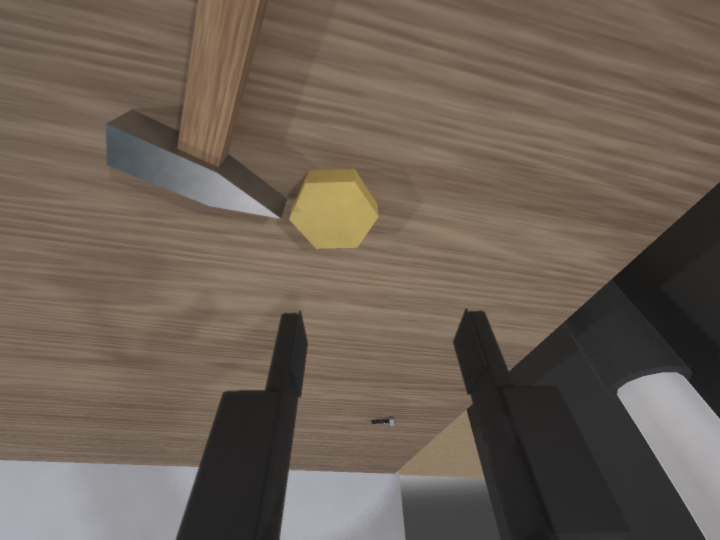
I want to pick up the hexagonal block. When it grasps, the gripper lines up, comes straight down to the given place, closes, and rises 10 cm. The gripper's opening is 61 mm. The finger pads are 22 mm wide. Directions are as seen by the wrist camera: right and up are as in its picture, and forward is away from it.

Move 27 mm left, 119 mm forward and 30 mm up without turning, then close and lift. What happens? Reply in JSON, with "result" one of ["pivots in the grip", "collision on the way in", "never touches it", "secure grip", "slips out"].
{"result": "never touches it"}

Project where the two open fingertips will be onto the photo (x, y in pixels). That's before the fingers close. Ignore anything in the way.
(298, 261) and (374, 260)

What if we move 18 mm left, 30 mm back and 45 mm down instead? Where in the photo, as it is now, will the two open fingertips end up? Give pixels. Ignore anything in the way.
(226, 498) and (432, 495)

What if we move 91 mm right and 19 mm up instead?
(534, 280) and (686, 278)

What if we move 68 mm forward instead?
(325, 306) and (422, 305)

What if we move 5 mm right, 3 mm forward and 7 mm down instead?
(317, 344) and (468, 342)
